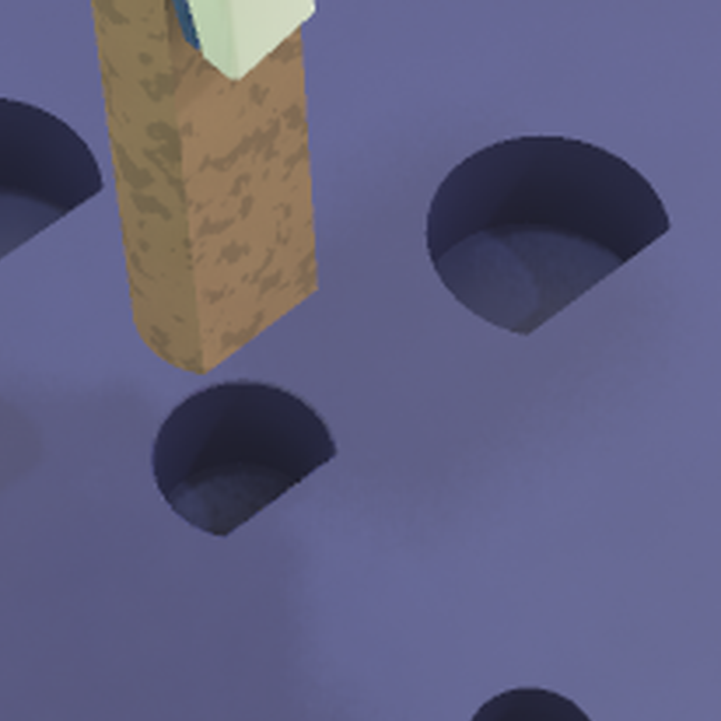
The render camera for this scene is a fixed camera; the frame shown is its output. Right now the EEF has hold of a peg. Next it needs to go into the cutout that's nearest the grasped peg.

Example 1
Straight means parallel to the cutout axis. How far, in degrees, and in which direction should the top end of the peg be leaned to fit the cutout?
5° to the right

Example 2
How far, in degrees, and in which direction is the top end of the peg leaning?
5° to the left

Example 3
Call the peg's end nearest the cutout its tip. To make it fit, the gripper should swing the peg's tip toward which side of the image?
Left

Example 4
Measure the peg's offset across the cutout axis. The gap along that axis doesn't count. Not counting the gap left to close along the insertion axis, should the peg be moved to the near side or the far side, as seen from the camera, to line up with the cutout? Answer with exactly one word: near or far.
far

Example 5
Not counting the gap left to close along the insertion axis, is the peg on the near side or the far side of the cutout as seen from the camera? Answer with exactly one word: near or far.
near

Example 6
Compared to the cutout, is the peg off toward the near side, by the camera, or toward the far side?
Toward the near side, 3 mm.

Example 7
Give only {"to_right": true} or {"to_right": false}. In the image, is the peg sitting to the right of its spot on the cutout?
{"to_right": false}

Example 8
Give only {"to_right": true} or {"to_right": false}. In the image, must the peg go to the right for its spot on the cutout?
{"to_right": true}

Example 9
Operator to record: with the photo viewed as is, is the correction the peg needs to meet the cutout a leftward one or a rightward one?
Rightward

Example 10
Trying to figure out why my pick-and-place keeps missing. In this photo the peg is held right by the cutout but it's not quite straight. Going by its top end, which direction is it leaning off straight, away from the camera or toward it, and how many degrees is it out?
Away from the camera, 6°
